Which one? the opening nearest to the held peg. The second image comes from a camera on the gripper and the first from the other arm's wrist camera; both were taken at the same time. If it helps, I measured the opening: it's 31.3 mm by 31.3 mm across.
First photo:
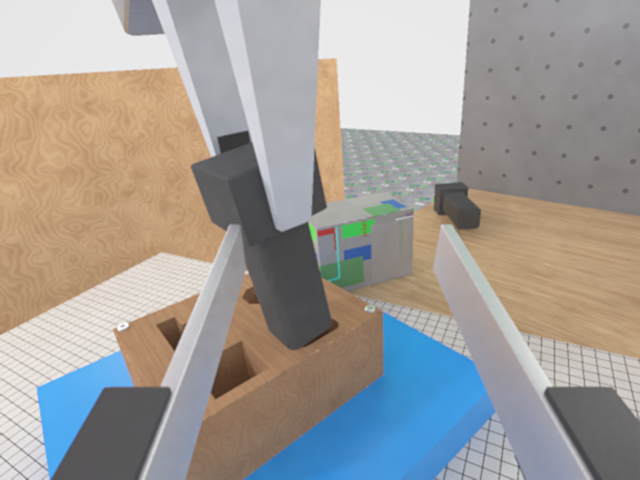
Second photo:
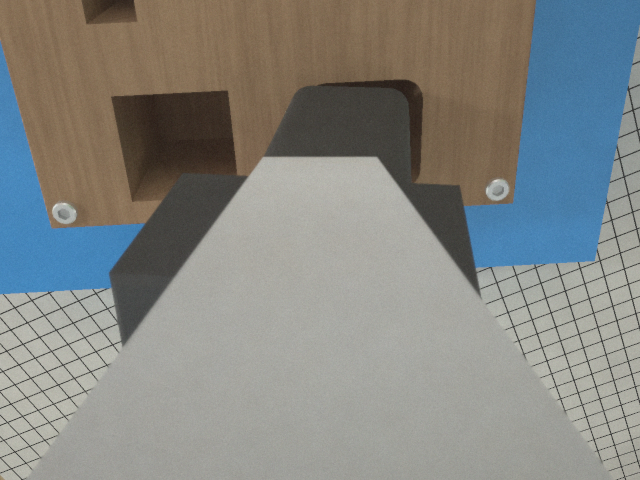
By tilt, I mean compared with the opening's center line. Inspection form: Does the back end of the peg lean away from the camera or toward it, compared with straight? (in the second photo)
The back end leans 2° toward the camera.
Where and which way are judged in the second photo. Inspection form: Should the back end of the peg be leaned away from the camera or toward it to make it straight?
The back end should be leaned 2° away from the camera.
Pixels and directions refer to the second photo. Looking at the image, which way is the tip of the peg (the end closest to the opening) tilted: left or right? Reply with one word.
right
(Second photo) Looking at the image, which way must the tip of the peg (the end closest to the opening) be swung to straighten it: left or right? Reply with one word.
left
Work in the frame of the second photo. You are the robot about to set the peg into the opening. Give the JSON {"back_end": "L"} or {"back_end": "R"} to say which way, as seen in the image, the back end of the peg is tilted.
{"back_end": "L"}
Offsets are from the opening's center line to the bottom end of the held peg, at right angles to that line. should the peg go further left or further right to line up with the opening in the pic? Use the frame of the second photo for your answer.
further right
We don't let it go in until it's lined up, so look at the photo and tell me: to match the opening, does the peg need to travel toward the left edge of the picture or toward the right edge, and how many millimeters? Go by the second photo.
Toward the right edge, 4.3 mm
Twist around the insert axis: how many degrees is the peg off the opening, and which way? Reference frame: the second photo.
2°, clockwise
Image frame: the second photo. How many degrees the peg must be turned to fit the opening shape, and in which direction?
2° counterclockwise
